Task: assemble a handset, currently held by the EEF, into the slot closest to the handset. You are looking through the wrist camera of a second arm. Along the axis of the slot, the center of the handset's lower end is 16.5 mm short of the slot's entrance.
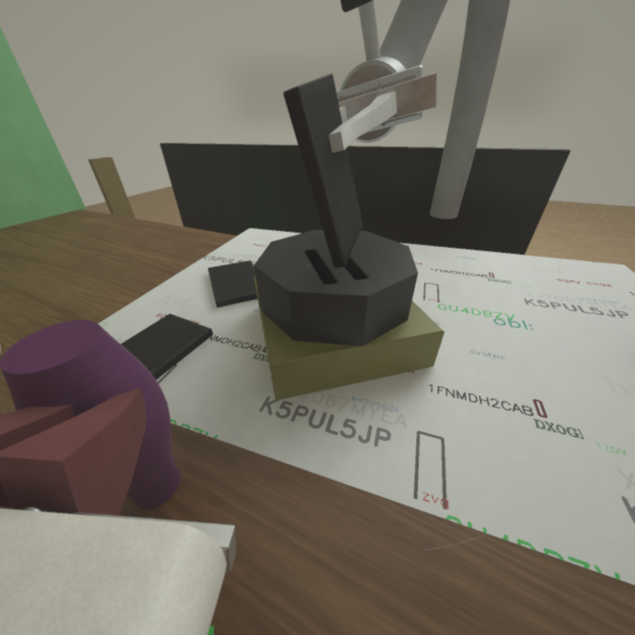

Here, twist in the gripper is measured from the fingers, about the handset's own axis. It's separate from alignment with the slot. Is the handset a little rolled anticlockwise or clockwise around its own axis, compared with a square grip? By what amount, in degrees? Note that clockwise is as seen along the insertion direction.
0 deg
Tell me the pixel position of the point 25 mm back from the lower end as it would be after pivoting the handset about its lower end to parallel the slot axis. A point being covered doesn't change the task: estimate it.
(351, 211)
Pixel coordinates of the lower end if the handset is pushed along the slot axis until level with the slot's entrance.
(348, 264)
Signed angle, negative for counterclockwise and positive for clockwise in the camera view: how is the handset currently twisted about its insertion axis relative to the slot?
34°
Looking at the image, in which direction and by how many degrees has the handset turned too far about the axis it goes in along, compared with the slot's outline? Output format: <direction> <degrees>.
clockwise 34
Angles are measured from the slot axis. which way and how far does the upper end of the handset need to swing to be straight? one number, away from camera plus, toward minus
+6°
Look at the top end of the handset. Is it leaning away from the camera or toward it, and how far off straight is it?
Toward the camera, 6 degrees
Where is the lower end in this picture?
(349, 244)
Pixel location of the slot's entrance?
(347, 261)
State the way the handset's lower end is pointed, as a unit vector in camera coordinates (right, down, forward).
[0.30, 0.74, 0.61]
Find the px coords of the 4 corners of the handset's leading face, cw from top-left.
(353, 226), (362, 225), (344, 267), (334, 267)
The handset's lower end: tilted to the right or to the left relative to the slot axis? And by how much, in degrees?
15 deg right
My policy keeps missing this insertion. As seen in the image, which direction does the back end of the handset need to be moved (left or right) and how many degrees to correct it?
Right, 15 degrees
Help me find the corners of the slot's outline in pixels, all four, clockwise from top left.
(329, 247), (340, 246), (369, 277), (355, 279)
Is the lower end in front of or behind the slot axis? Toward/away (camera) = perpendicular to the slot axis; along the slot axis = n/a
In front
